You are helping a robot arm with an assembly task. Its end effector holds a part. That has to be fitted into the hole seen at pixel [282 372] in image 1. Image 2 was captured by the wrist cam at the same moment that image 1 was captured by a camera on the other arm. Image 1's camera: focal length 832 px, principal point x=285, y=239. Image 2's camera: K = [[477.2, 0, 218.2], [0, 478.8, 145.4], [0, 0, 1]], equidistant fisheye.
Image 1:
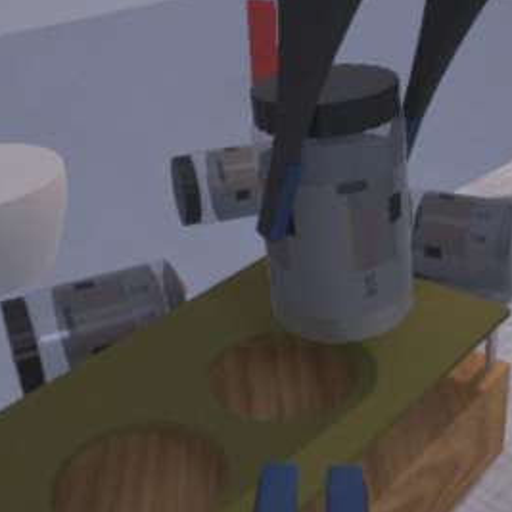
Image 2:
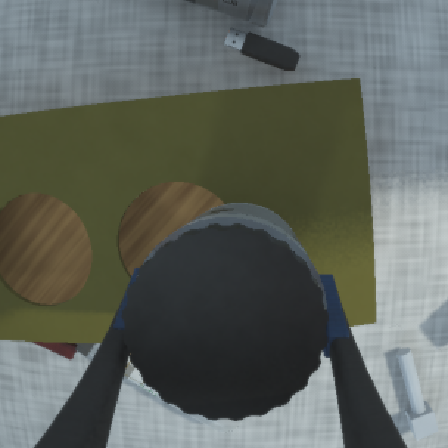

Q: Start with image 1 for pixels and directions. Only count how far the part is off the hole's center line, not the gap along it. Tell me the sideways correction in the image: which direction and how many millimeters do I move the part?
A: Left, 25.5 mm
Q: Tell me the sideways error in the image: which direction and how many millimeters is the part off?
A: Right, 25.5 mm
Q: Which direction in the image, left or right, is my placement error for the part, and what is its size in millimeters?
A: Right, 25.5 mm
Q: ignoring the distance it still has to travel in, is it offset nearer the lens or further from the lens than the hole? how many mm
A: further from the lens, 17.9 mm
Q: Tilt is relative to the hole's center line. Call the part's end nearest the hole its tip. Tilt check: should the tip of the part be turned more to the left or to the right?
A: left
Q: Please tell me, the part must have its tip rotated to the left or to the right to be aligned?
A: To the left.
